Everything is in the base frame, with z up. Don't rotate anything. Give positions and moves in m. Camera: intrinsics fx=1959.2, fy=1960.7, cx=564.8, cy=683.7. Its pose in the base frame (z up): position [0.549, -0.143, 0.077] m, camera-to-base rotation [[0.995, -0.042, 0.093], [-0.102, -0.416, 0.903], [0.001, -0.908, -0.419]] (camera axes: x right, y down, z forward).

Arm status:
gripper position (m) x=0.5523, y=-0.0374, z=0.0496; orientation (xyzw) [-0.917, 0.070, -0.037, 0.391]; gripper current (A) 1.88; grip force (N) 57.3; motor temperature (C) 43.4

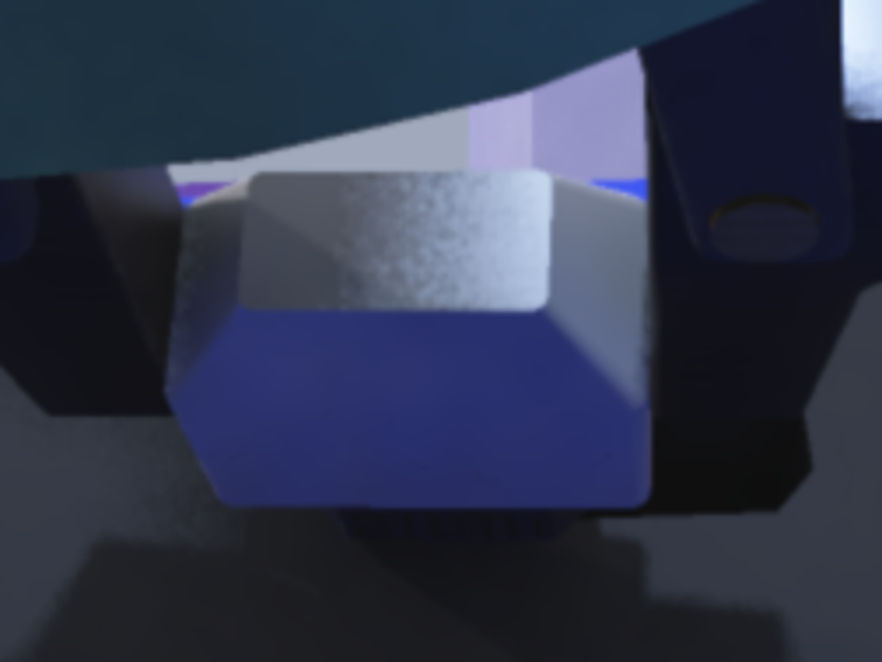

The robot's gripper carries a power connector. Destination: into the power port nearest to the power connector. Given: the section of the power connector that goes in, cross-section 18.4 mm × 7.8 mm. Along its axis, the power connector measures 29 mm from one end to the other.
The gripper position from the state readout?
x=0.5523, y=-0.0374, z=0.0496
